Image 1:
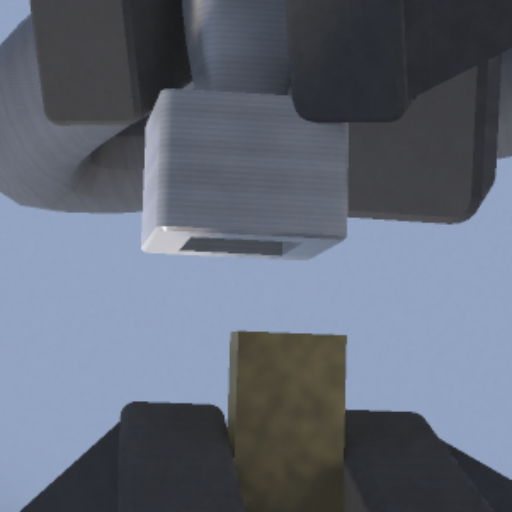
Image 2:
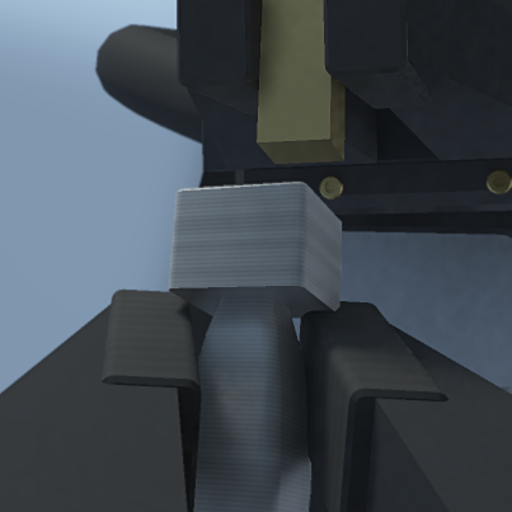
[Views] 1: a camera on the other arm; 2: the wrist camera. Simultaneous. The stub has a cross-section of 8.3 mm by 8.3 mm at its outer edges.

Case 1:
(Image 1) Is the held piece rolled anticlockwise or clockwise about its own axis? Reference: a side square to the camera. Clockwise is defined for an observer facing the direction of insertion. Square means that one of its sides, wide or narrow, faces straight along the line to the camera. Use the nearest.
anticlockwise
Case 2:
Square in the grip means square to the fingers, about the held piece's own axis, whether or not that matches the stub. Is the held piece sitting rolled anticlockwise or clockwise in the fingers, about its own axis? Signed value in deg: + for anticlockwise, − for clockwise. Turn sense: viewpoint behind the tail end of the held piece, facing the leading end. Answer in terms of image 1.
27
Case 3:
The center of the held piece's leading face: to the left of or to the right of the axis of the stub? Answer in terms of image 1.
left
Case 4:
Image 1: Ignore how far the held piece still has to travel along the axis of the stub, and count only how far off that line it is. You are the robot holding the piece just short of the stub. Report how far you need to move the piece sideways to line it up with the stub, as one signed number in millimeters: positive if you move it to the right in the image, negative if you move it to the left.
+4 mm
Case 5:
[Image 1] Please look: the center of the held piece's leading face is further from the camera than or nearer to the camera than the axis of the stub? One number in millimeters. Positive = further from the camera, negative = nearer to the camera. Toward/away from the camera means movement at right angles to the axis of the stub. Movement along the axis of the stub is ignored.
2
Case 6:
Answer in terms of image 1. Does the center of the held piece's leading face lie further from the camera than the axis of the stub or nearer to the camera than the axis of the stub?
further
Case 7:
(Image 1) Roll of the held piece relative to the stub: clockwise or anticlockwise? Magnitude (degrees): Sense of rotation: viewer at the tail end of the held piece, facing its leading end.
4° anticlockwise
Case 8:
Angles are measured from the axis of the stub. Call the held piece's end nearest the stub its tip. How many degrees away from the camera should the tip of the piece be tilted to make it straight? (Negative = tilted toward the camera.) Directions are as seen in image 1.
3°
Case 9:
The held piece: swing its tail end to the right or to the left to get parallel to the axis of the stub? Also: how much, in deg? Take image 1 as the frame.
0°
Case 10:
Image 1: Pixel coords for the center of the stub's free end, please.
[286, 333]
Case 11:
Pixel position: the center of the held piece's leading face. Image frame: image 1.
[238, 246]
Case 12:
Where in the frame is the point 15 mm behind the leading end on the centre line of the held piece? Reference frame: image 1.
[243, 67]
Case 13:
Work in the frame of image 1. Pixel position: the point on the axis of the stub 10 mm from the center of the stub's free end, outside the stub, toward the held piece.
[290, 207]
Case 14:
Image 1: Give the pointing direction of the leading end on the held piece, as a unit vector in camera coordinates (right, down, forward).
[-0.04, 0.99, -0.14]
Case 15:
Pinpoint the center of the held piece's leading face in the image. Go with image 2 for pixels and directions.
[261, 206]
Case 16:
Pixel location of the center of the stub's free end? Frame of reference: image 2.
[301, 152]
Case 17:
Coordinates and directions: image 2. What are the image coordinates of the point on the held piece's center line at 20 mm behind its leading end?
[251, 388]
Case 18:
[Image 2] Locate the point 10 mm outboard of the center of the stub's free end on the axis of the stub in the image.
[299, 237]
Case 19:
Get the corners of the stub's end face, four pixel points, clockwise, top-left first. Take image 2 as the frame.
[256, 142], [329, 138], [344, 161], [275, 164]
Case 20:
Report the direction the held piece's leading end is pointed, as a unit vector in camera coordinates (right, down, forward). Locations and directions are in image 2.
[0.08, -0.93, 0.35]
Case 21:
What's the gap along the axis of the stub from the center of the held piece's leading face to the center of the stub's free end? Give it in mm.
7 mm
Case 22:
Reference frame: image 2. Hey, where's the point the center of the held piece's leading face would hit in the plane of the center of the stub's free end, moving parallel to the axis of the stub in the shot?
[263, 146]
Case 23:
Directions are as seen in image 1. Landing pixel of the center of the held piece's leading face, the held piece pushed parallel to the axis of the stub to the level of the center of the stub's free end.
[235, 332]
